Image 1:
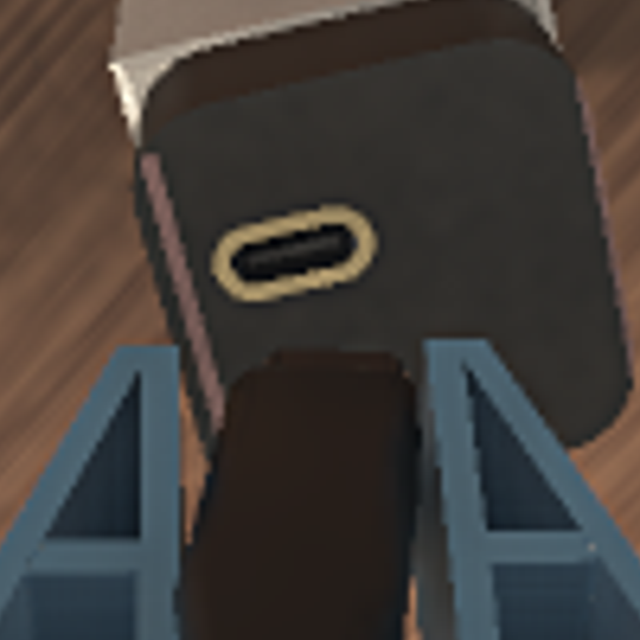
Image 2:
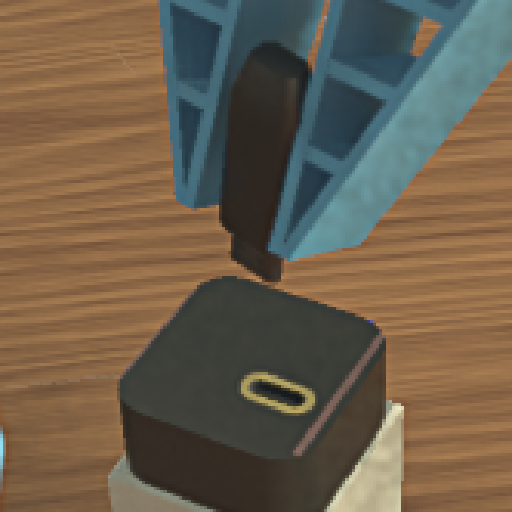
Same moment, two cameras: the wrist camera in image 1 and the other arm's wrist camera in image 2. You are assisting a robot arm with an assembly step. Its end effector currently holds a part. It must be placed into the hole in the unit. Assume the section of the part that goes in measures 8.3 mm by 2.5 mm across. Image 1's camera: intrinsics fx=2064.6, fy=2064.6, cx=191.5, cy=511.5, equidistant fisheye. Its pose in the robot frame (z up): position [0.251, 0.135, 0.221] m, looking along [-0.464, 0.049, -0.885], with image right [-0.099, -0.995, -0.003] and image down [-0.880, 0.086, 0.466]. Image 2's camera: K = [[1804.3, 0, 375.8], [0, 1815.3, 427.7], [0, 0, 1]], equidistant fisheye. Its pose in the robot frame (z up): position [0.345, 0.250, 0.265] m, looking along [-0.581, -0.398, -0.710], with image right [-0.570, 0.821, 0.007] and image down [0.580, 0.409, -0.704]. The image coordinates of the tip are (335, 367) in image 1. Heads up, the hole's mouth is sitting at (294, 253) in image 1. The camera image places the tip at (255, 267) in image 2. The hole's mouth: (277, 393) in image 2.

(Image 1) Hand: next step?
Tilt the part's tail end 7.9 degrees to the right, pivoting on its tip. Twist it 13.0 degrees anticlockwise, as seen from its tail end. Move the part 2 mm to the left and 2 mm away from the viewer. Then slide it straight in.
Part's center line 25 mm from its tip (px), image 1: (296, 586)
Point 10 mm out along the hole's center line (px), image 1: (300, 307)
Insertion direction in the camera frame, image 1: [0.00, -0.47, 0.88]
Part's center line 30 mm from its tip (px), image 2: (275, 92)
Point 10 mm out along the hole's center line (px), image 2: (274, 341)
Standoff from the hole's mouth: 24 mm
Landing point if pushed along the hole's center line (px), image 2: (261, 395)
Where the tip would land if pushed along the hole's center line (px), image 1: (315, 230)
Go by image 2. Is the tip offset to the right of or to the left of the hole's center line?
Left
